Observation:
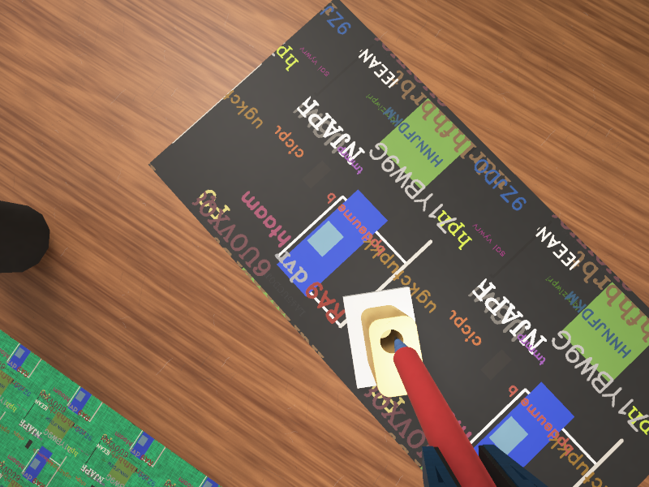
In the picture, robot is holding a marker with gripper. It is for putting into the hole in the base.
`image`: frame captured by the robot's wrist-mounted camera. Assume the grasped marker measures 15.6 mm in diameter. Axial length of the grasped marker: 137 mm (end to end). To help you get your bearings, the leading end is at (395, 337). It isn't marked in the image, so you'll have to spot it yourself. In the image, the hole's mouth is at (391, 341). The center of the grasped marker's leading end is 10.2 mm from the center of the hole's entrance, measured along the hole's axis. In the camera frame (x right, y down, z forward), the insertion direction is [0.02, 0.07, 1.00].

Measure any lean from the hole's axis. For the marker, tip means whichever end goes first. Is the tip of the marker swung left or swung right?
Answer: It's swung left.
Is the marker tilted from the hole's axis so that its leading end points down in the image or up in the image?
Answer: up
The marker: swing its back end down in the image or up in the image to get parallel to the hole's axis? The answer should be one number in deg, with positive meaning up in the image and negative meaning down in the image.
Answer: +14.9
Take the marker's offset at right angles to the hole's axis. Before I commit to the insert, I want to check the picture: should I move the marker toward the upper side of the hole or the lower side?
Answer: Move it toward the lower side in the picture.
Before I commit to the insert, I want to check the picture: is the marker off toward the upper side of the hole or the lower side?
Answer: It's off toward the upper side in the picture.
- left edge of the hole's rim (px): (380, 341)
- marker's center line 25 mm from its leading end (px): (405, 357)
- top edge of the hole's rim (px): (391, 329)
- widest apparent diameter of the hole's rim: 24 px
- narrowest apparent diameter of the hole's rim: 23 px
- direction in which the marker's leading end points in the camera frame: [-0.02, -0.19, 0.98]
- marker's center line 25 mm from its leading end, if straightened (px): (404, 347)
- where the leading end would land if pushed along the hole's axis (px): (392, 333)
